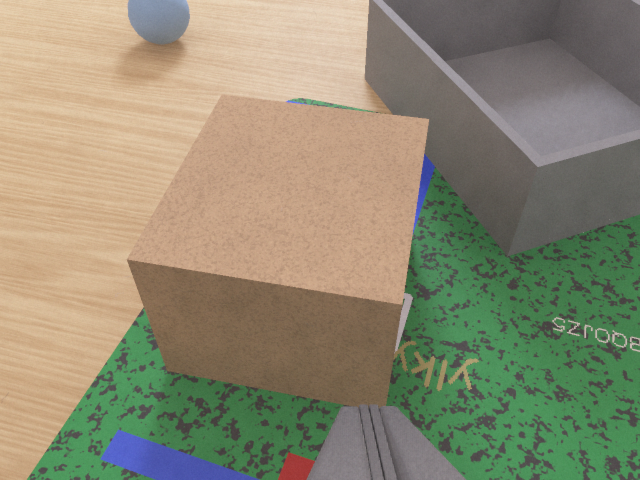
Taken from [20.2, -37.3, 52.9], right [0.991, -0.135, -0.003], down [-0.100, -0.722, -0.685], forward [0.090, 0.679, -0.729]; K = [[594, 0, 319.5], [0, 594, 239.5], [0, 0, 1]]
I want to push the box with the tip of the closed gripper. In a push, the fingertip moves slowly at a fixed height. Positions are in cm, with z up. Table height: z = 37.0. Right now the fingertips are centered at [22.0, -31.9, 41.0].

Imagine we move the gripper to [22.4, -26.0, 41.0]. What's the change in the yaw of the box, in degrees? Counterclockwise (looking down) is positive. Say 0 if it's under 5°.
18

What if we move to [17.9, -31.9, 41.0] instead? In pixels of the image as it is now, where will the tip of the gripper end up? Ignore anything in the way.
[174, 458]

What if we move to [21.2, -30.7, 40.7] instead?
[326, 395]

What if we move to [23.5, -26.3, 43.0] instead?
[389, 181]

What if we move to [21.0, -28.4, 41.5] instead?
[300, 294]

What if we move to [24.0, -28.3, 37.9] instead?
[407, 356]

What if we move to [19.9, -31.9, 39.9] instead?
[273, 466]

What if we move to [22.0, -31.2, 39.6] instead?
[359, 434]
